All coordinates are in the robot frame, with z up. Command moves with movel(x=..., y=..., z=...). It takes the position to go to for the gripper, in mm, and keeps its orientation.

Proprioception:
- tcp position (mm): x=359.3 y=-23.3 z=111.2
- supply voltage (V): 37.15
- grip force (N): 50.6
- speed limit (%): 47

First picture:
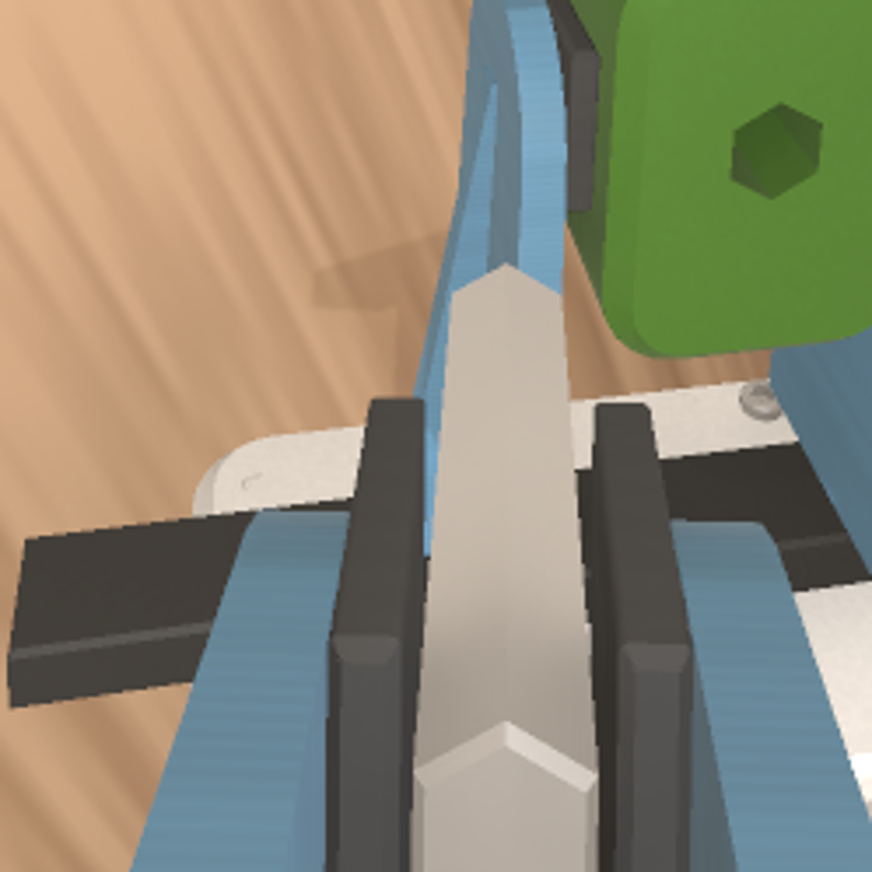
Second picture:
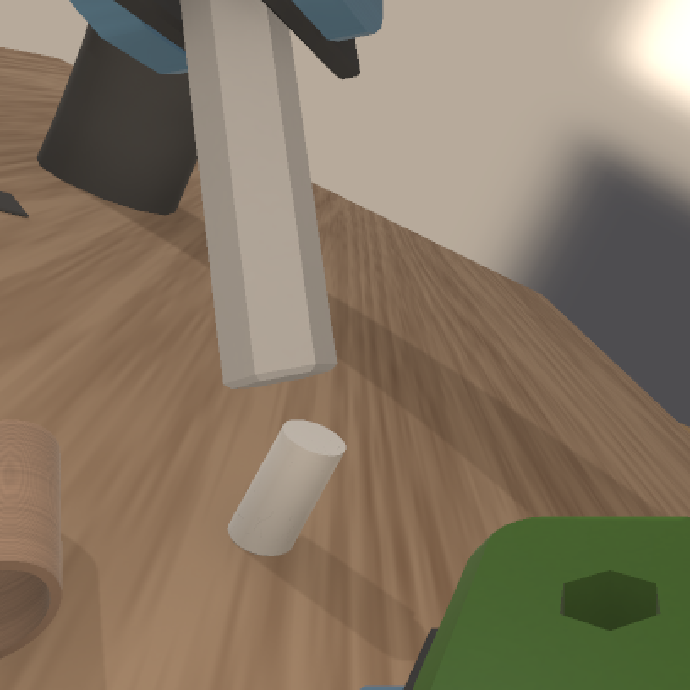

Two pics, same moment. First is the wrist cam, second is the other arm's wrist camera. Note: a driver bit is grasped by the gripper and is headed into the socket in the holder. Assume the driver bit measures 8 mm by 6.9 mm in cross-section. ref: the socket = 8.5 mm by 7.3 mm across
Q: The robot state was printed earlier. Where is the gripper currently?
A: x=359.3 y=-23.3 z=111.2
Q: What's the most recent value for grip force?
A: 50.6 N
